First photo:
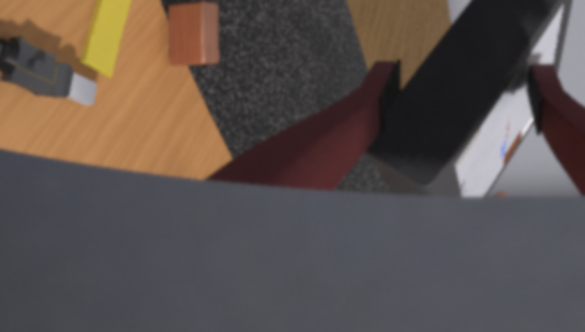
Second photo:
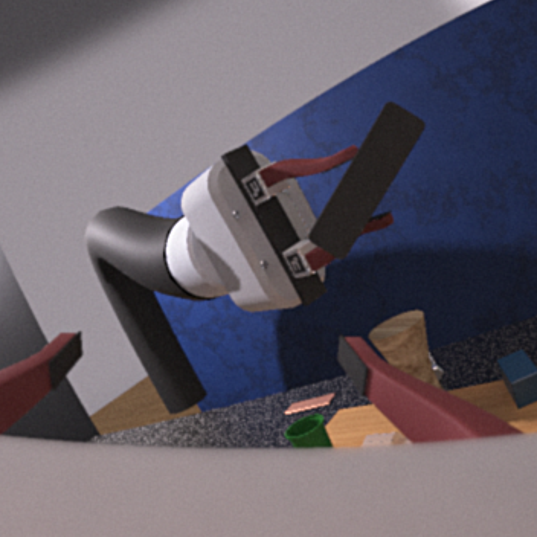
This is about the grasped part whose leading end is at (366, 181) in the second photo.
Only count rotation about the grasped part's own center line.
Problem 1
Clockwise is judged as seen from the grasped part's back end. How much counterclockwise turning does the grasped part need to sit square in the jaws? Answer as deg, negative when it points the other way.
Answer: 32
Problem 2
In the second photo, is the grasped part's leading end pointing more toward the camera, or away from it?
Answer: toward
